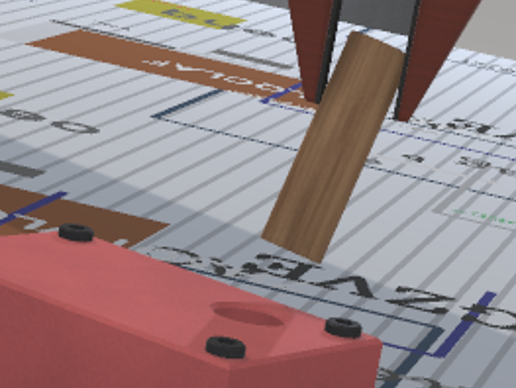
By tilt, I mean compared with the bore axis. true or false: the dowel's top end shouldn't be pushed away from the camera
true
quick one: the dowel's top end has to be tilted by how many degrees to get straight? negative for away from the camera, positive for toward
+12.4°
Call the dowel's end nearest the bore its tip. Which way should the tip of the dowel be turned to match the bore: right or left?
Right
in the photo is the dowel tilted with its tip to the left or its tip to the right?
left
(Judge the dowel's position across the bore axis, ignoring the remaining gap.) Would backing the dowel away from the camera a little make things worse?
Yes
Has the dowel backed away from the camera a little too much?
Yes
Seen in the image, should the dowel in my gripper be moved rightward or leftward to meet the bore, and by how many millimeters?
Leftward, 5.2 mm
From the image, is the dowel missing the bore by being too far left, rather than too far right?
No
